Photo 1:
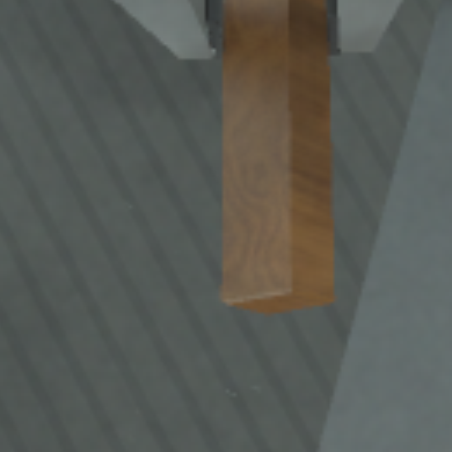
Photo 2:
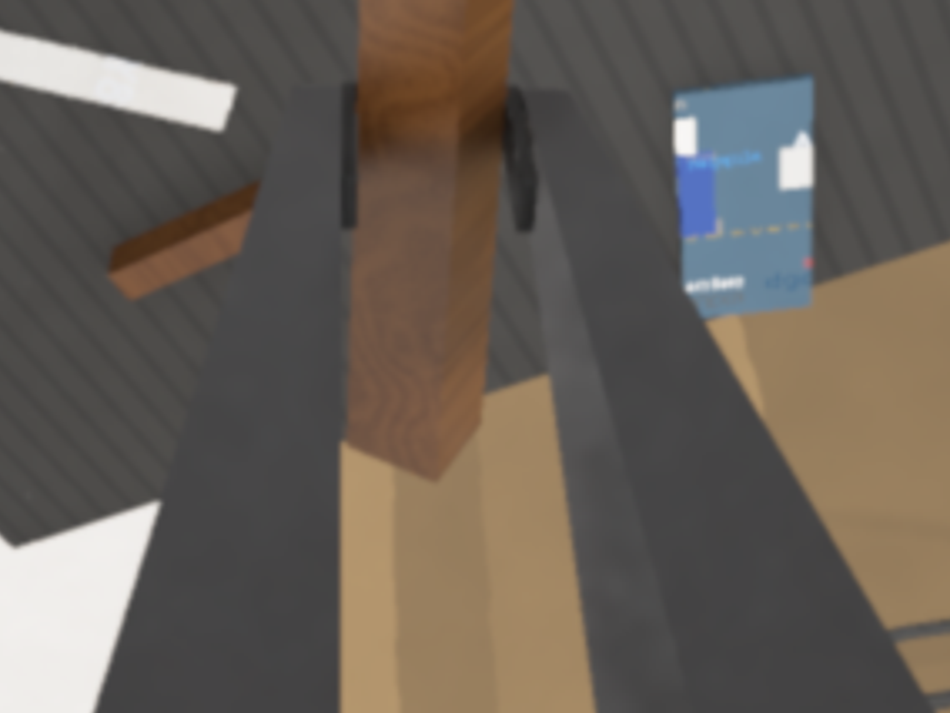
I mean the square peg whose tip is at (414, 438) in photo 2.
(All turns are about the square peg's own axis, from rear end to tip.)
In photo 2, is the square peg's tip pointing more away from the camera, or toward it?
Away
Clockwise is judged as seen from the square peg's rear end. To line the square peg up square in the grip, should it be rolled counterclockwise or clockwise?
Counterclockwise
